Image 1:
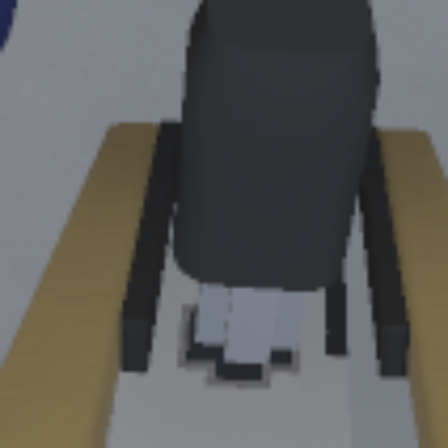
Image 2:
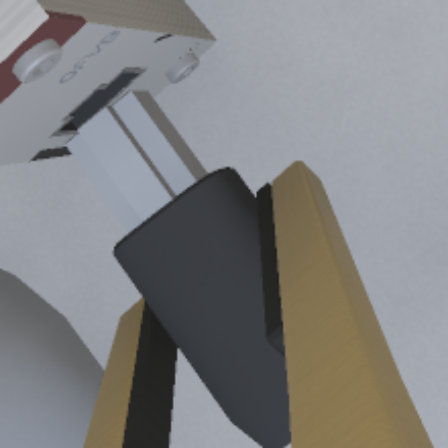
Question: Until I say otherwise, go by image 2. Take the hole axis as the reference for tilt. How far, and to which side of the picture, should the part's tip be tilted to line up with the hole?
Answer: 3° to the left
